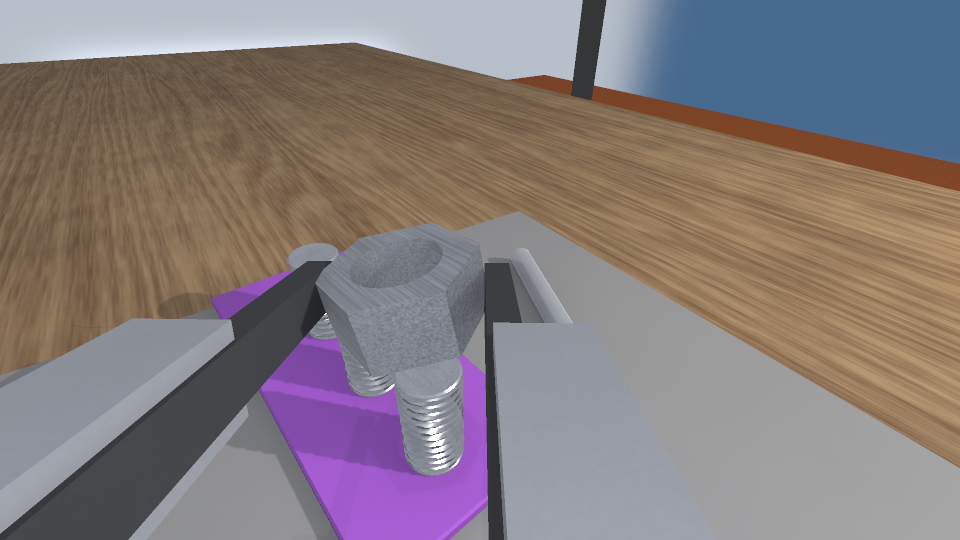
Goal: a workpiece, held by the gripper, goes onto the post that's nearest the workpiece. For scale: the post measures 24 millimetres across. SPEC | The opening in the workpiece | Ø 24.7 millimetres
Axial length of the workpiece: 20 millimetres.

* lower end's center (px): (414, 321)
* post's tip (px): (428, 369)
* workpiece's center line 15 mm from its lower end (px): (401, 278)
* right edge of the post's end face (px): (459, 365)
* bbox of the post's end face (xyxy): [395, 347, 460, 395]
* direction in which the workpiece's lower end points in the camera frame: [0.15, 0.84, 0.52]
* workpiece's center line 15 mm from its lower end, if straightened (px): (410, 278)
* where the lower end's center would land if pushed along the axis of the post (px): (421, 387)
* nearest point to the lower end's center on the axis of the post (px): (422, 304)
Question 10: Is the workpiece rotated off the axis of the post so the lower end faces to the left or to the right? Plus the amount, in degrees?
right, 9°
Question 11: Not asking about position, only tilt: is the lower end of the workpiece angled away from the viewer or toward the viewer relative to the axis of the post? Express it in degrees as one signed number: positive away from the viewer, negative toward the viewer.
-4
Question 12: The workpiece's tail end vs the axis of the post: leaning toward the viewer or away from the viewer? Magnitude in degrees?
away, 4°
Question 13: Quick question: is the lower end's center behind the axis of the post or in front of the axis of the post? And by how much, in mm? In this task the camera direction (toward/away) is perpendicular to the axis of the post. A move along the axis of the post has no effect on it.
in front, 7.4 mm
